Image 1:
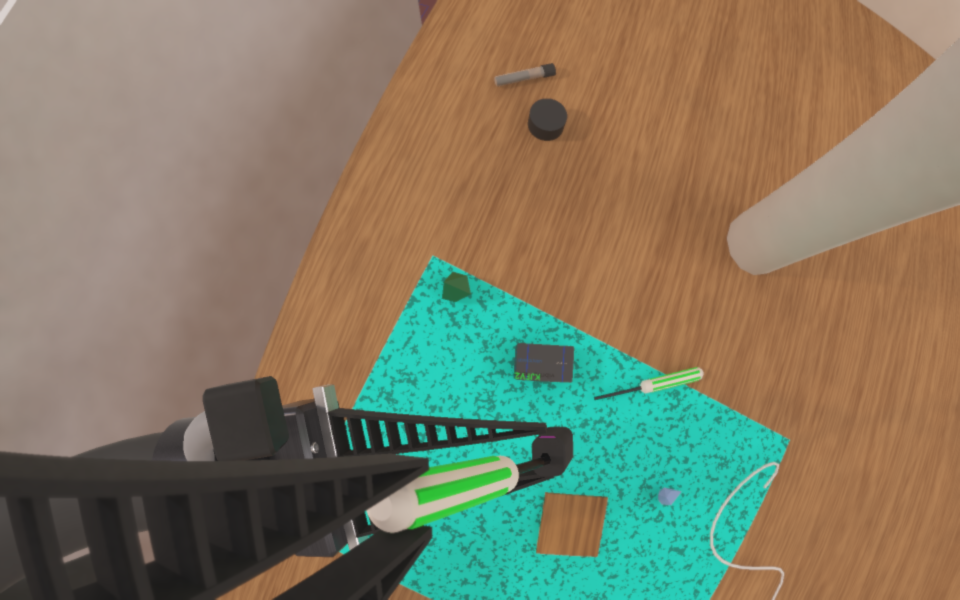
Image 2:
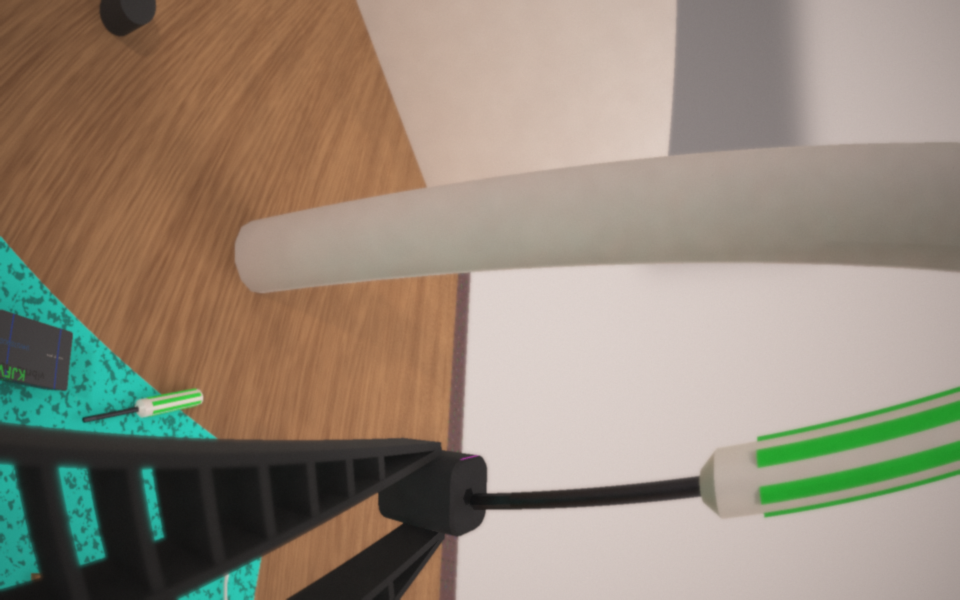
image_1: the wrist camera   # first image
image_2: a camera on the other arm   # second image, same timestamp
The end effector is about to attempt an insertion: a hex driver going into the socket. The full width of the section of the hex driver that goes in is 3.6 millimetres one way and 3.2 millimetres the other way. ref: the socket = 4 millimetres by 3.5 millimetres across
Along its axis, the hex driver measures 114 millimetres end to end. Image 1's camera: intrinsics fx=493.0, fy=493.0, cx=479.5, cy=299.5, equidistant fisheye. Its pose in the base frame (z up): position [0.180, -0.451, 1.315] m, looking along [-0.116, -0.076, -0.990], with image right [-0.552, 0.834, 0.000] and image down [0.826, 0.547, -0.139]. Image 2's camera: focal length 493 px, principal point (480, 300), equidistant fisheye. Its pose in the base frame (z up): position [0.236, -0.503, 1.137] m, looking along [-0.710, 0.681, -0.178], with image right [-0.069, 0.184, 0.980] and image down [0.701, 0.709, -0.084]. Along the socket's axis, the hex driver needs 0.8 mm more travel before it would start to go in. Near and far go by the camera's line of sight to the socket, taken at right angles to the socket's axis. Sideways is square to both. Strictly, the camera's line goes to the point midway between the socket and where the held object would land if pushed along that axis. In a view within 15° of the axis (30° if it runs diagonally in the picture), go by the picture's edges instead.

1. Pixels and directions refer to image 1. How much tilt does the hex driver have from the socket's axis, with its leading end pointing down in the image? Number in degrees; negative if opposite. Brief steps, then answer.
Leading end at (547, 460)
50 mm back along its center line: (500, 474)
If it were straight, that would be at (512, 503)
The difference has a component of 26.8 px up in the image
At about 2.92 px/mm, that's 26.8 / 2.92 = 9.2 mm
Its back end leans asin(9.2 / 50) = 11° that way, so its leading end points down in the image
=> 11

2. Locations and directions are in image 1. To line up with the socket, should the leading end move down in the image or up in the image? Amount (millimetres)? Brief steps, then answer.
Leading end at (547, 460), socket at (545, 456)
Gap along the axis ≈ 0.8 mm
Pushed straight in, it lands at (547, 459)
Its miss has a component of 2.6 px down in the image
Scale that way ≈ 2.31 px/mm
Offset = 2.6 / 2.31 = 1.1 mm
=> Up, 1.1 mm

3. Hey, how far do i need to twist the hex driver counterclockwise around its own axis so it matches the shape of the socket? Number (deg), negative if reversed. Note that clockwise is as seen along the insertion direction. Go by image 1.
-11

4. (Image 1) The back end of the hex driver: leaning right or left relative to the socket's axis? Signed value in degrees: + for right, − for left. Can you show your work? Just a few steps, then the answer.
Leading end at (547, 460)
50 mm back along its center line: (500, 474)
If it were straight, that would be at (512, 503)
The difference has a component of 12.9 px left
At about 3.07 px/mm, that's 12.9 / 3.07 = 4.2 mm
Its back end leans asin(4.2 / 50) = 5° that way, so its leading end points right
=> -5
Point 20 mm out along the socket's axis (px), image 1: (533, 471)
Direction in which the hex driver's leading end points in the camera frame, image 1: [0.42, 0.21, 0.89]
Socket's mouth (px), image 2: (468, 496)
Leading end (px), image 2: (474, 501)
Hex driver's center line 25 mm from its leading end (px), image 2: (583, 497)
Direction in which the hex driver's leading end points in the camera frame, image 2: [-0.80, 0.24, 0.54]
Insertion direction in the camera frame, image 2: [-0.85, 0.05, 0.52]
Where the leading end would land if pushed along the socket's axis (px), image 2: (470, 501)

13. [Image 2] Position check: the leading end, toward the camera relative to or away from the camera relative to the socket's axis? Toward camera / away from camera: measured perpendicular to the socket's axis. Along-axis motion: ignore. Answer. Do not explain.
Away

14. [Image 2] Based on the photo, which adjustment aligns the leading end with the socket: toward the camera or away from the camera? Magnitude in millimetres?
Toward, 1.3 mm
